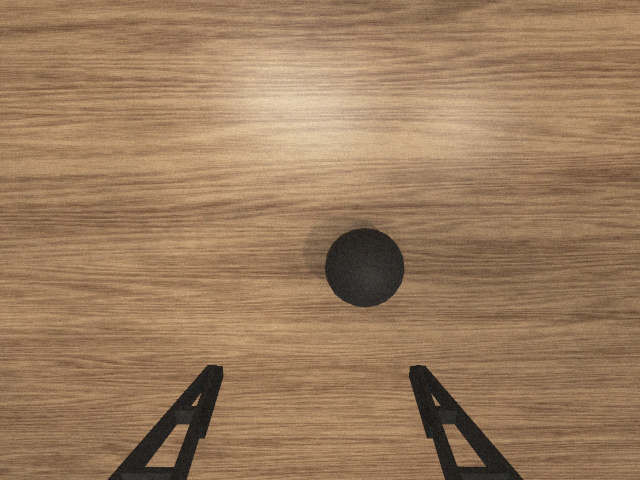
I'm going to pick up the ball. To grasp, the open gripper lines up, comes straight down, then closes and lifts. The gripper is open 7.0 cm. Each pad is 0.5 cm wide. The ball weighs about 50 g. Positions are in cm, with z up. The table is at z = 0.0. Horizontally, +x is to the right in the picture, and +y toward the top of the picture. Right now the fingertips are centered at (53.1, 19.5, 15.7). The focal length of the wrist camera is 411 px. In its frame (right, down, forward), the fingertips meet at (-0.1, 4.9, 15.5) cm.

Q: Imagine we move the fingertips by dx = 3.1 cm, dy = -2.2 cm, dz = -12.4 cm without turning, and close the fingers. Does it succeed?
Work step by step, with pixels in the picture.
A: Open fingertips: (311, 269) and (415, 270)
Their height above the table: 3.3 cm
Way in: clear.
The fingers overlap it by 2.1 cm from their tips.
Width at the pads: 5.2 cm
Once gripped, the pads press on it about 10° from head-on.
Weight: about 50 g
Center of mass: (364, 267), 0.1 cm horizontally from the middle of where it's gripped
The pads can hold that.
Answer: Yes

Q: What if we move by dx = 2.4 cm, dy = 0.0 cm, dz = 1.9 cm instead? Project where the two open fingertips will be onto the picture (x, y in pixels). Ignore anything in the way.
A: (283, 409) and (492, 409)

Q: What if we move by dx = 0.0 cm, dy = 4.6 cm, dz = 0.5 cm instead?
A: (207, 265) and (424, 266)

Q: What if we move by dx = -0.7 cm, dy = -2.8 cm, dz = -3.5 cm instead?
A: (229, 366) and (374, 366)

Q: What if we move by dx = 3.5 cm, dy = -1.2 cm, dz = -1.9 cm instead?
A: (317, 361) and (479, 361)

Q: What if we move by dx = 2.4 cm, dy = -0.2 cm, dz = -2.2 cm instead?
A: (290, 339) and (454, 340)

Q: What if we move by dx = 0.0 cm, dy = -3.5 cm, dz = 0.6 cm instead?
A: (228, 451) and (404, 451)

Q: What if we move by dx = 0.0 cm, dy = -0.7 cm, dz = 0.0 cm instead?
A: (225, 385) and (407, 385)

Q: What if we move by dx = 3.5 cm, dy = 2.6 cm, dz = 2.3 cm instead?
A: (317, 352) and (549, 352)
